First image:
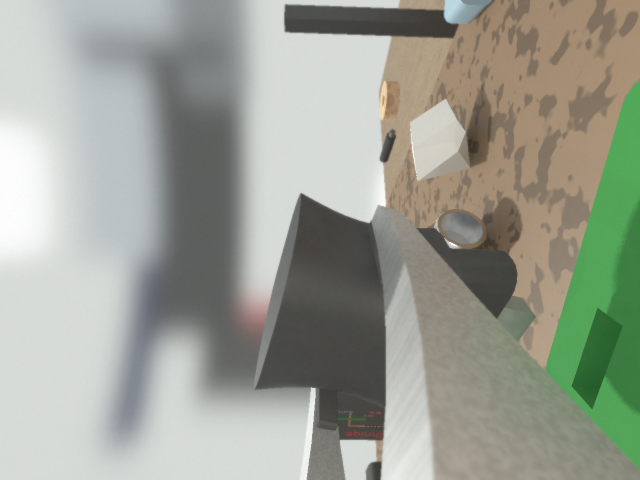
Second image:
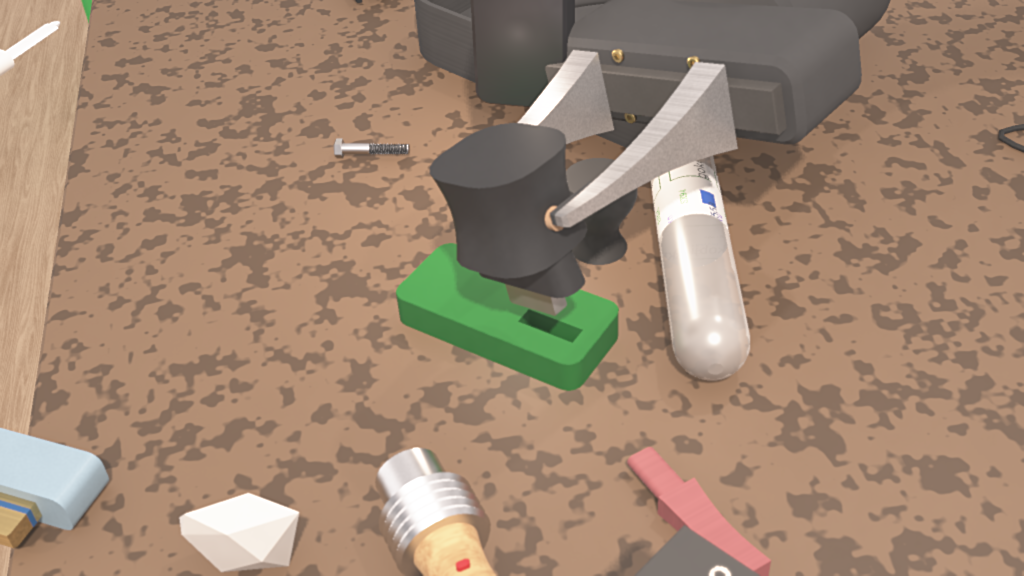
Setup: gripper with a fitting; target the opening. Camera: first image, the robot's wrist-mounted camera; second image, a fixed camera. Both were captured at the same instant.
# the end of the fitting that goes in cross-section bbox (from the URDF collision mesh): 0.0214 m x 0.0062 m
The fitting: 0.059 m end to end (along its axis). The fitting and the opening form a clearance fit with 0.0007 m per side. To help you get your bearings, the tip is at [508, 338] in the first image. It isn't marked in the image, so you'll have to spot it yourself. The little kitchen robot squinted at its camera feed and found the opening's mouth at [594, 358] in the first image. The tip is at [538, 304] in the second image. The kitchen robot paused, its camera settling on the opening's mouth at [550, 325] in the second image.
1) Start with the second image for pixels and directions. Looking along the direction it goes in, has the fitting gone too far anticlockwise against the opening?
No

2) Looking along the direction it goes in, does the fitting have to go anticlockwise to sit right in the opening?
Yes

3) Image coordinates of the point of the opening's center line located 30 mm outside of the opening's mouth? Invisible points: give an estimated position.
[548, 262]

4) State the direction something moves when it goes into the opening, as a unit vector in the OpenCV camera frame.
[0.05, 0.75, 0.66]

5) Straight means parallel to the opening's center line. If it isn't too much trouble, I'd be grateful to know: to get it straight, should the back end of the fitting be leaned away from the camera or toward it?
Toward

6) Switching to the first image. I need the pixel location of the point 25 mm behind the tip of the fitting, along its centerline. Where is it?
[415, 317]

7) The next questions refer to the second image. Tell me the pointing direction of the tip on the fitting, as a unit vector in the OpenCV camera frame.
[0.24, 0.82, 0.52]

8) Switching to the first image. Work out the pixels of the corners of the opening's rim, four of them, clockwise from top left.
[597, 307], [622, 326], [592, 409], [571, 386]

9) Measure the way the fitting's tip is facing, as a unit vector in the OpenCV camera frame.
[0.96, 0.24, 0.13]

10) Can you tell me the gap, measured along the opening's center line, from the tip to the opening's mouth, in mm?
17

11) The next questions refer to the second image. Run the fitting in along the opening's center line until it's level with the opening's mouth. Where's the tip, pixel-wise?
[540, 339]

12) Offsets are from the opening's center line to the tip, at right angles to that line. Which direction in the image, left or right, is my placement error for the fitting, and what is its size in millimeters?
Left, 4 mm

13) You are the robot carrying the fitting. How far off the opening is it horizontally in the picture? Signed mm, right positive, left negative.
-4 mm

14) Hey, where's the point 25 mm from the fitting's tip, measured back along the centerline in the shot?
[521, 244]

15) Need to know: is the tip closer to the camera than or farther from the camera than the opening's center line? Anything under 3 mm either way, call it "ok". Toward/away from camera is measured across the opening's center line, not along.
closer

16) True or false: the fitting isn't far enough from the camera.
True

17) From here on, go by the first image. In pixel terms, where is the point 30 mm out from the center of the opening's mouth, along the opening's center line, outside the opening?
[466, 356]

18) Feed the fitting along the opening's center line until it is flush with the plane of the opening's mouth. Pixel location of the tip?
[573, 340]

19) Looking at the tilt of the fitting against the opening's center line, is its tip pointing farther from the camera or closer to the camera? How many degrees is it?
10° farther

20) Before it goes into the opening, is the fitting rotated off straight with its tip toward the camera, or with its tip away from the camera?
It's rotated with its tip away from the camera.
